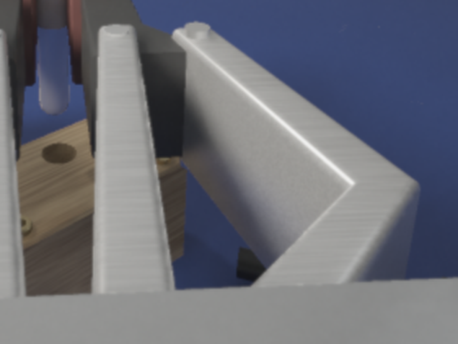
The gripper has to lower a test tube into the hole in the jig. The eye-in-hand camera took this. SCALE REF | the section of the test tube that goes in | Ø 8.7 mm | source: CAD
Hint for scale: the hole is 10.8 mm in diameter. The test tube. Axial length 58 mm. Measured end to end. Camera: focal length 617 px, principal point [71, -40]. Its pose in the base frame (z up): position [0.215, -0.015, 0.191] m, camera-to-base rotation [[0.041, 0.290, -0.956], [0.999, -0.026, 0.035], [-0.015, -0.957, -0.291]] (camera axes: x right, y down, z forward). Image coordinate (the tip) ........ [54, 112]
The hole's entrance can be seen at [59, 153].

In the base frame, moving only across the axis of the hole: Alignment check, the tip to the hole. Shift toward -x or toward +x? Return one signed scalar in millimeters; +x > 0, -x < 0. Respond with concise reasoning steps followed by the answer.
Move to the right ≈ 1.0 mm, along [0.00, 1.00, 0.00]
Move further from the camera ≈ -0.6 mm, along [-1.00, 0.00, 0.00]
x: 1.0 × 0.0 + -0.6 × -1.0 = 0.6 mm
Answer: 0.6
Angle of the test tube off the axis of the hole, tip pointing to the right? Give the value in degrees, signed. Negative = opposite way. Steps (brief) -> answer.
Tip at [54, 112]
30 mm back along its center line: [52, 18]
If it were straight, that would be at [52, 18]
The difference has a component of 0.0 px to the left
At about 3.56 px/mm, that's 0.0 / 3.56 = 0.0 mm
Its tail end leans asin(0.0 / 30) = 0° that way
Answer: 0
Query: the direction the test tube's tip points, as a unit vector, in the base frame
[0.00, 0.00, -1.00]
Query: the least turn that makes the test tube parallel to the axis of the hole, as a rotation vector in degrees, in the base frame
[0, 0, 0]
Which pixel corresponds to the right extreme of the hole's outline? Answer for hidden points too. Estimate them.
[76, 152]
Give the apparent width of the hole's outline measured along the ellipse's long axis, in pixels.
36
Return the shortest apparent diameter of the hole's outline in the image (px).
21
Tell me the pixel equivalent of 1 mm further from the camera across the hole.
2.0
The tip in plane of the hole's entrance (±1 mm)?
No
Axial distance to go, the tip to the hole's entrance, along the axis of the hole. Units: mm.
13.4 mm
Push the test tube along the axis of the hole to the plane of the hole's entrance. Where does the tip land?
[55, 152]
